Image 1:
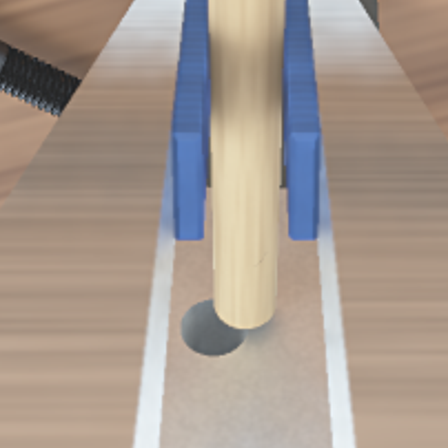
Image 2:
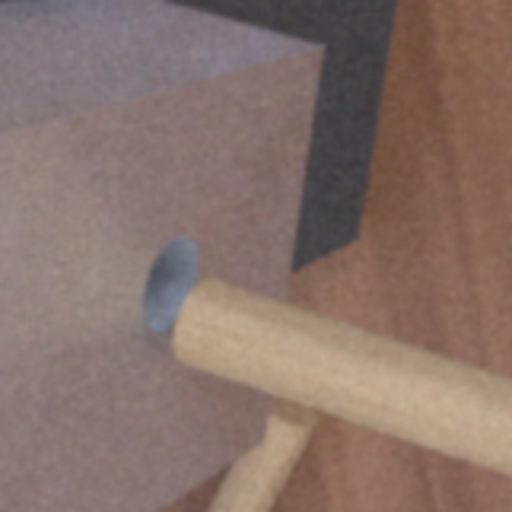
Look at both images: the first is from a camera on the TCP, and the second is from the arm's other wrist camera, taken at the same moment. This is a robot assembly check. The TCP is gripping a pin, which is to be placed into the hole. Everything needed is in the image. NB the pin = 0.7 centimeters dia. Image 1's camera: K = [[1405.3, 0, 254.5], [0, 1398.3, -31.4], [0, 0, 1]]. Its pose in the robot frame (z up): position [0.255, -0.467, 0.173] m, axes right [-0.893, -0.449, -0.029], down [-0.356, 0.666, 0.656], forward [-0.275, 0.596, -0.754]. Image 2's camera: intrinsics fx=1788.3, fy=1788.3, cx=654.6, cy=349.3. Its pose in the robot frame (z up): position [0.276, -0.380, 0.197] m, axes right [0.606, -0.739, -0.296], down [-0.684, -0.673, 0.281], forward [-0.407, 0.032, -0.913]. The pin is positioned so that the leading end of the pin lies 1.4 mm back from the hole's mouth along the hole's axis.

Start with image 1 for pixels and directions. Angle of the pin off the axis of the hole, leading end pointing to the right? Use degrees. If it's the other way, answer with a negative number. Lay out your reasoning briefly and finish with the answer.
Leading end at x=245, y=302
30 mm back along its center line: x=246, y=120
If it were straight, that would be at x=244, y=120
The difference has a component of 2.0 px to the right
At about 10.2 px/mm, that's 2.0 / 10.2 = 0.2 mm
Its tail end leans asin(0.2 / 30) = 0° that way
Answer: 0
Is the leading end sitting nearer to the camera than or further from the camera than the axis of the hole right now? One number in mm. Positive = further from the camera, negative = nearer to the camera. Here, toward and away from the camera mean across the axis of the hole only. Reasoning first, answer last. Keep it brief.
Image 1: leading end at x=245, y=302, hole at x=214, y=327
Image 2: leading end at x=198, y=320, hole at x=170, y=283
Let g be the gap along the axis, d the offset away from image 1's camera, and s the offset to the right in image 1
s ≈ 3.5 mm
In image 1 it looks 2.6 mm out along the axis: 0.57 g + 0.82 d - 0.02 s = 2.6
In image 2 it looks 2.9 mm out along the axis: 0.89 g + 0.41 d + 0.21 s = 2.9
Solving: g = 1.4 mm, d = 2.3 mm
Answer: 2.3
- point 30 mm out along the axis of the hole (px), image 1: x=208, y=147
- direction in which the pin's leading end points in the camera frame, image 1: [-0.01, 0.75, 0.66]
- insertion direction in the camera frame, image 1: [0.00, 0.75, 0.66]
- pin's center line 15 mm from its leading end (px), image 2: x=369, y=378
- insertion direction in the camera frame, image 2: [-0.93, -0.29, 0.21]
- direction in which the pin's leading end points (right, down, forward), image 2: [-0.93, -0.30, 0.21]
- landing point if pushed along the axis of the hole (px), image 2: x=182, y=315
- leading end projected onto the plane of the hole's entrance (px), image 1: x=245, y=309
